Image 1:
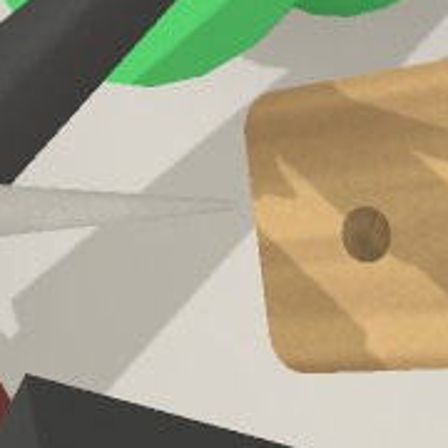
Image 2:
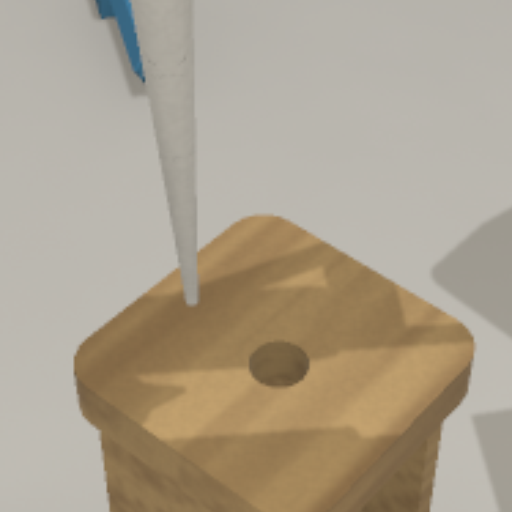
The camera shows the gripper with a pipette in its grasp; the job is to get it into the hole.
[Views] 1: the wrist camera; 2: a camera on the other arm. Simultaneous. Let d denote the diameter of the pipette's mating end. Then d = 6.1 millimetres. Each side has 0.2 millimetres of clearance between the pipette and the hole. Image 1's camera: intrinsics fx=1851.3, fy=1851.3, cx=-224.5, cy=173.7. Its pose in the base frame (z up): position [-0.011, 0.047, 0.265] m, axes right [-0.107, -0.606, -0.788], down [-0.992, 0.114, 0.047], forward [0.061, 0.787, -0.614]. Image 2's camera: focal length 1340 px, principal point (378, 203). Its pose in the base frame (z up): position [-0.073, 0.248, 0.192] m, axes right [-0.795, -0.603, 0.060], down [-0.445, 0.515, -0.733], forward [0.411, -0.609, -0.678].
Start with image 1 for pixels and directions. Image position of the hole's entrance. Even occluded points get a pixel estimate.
(366, 234)
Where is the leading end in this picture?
(236, 205)
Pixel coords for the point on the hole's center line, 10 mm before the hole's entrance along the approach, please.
(313, 240)
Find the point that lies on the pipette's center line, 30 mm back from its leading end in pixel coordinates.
(52, 209)
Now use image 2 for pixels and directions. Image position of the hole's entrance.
(279, 364)
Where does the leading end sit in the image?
(192, 301)
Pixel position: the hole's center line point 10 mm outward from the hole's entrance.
(279, 300)
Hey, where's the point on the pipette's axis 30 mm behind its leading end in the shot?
(167, 52)
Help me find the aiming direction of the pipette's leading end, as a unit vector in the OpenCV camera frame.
[-0.02, 0.75, 0.66]
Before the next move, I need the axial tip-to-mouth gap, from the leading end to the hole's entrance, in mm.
12.8 mm
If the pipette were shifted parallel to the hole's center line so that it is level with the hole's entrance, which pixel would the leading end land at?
(196, 383)
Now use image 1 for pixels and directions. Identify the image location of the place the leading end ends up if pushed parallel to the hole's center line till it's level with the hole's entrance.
(305, 198)
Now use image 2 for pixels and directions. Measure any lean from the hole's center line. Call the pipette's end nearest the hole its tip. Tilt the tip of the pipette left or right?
Left
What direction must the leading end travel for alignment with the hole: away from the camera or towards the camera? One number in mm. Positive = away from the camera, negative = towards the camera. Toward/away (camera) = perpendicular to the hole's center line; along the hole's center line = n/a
+2.4
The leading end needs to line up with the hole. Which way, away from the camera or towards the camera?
away
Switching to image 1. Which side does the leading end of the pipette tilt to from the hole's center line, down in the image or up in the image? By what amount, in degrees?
down, 2°
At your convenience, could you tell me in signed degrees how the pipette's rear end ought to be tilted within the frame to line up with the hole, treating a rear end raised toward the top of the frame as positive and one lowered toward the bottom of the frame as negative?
-2°
